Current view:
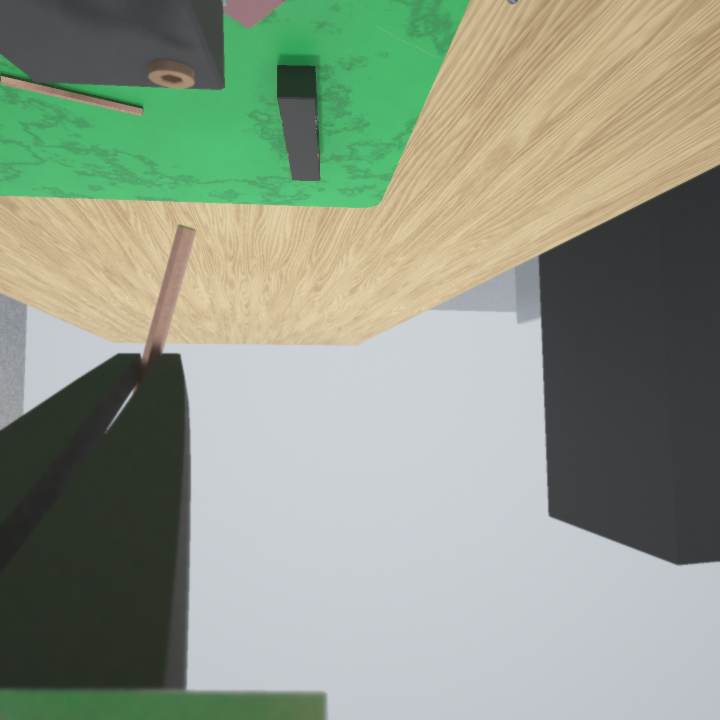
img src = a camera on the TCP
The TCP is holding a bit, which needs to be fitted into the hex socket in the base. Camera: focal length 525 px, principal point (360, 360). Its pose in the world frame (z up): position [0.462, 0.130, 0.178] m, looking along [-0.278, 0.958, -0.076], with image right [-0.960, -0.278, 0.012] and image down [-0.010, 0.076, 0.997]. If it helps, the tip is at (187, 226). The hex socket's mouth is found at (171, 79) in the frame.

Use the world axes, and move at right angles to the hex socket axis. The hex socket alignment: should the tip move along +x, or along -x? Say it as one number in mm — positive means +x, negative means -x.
3
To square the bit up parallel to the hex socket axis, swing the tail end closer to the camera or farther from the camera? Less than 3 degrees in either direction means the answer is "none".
closer
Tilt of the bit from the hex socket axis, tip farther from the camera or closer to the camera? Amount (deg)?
closer, 10 degrees
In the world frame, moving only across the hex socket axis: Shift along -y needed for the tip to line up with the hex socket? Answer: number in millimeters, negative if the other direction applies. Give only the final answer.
-1
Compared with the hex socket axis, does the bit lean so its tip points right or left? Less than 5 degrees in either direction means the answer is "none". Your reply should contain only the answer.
right
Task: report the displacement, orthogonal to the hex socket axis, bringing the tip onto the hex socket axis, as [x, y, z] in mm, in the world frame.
[2.7, 0.6, 0.0]
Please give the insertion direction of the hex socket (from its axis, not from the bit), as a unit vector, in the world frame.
[0.04, -0.19, -0.98]
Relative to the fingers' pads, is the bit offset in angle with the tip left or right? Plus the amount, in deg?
right, 19 degrees
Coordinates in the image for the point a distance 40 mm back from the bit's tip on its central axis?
(147, 371)
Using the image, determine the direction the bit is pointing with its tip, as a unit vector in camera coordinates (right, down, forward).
[0.32, -0.93, -0.17]
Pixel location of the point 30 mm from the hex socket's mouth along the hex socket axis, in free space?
(175, 203)
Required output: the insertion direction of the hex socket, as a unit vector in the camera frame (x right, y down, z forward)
[0.01, -0.99, -0.11]
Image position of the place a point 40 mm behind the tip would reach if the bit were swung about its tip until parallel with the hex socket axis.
(192, 381)
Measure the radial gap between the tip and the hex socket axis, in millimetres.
3 mm
